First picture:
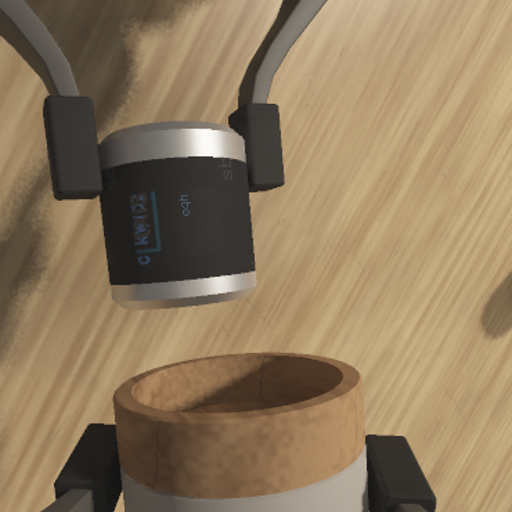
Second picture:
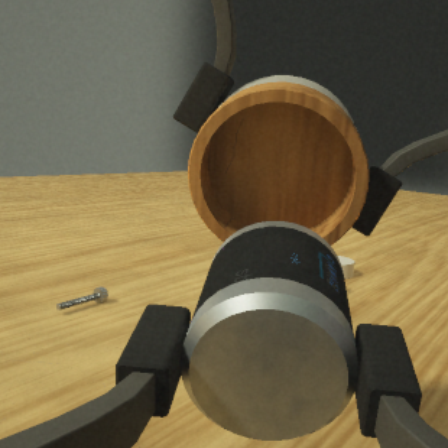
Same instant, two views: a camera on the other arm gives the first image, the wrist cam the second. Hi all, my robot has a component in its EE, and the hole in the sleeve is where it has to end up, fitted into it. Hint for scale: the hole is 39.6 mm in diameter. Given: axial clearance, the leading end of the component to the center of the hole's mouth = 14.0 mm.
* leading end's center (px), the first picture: (186, 300)
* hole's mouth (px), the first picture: (237, 378)
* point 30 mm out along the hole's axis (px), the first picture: (224, 219)
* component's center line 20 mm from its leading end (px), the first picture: (176, 209)
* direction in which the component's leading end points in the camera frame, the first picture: [0.09, 0.99, 0.11]
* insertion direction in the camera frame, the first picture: [0.08, 0.99, 0.11]
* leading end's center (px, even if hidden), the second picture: (276, 279)
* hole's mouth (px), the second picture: (277, 179)
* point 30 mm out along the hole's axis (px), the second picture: (268, 226)
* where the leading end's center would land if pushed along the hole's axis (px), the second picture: (279, 253)
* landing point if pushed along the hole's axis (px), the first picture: (191, 361)
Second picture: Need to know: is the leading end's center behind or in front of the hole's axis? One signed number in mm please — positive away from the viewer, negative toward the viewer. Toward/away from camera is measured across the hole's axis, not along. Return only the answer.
+20.3
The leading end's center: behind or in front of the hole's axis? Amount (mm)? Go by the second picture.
behind, 20.3 mm
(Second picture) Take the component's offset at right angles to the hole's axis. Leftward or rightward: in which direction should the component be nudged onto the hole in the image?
Leftward
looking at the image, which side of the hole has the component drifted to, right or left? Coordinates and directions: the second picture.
right
